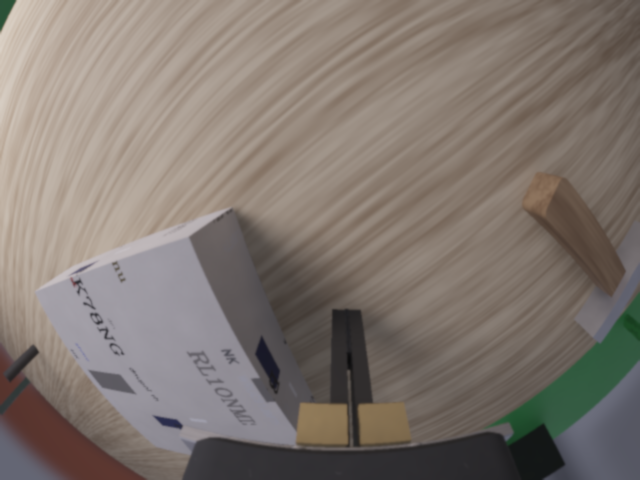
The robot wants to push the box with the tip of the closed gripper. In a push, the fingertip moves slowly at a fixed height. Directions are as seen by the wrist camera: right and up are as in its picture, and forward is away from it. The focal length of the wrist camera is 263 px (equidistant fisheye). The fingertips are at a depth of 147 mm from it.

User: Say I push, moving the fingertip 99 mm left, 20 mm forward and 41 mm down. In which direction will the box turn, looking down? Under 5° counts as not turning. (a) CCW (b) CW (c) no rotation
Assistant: c

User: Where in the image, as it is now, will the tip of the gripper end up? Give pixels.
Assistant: [205, 357]

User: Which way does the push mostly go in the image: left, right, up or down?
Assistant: left
